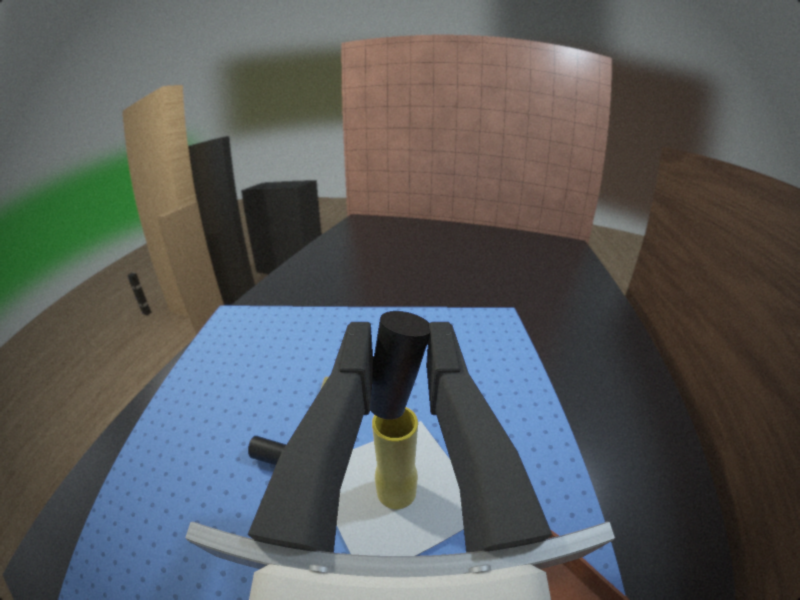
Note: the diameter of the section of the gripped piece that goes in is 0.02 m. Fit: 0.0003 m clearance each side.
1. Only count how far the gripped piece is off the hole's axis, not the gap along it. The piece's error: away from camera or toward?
Toward the camera.
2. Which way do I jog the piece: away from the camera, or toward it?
away
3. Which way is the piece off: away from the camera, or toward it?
toward
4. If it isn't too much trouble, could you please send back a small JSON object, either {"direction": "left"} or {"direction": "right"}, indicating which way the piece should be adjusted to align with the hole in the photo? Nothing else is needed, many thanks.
{"direction": "right"}
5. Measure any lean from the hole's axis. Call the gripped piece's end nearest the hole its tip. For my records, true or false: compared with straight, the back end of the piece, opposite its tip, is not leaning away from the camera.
False
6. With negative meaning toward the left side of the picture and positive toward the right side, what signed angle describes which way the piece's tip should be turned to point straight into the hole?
+12°
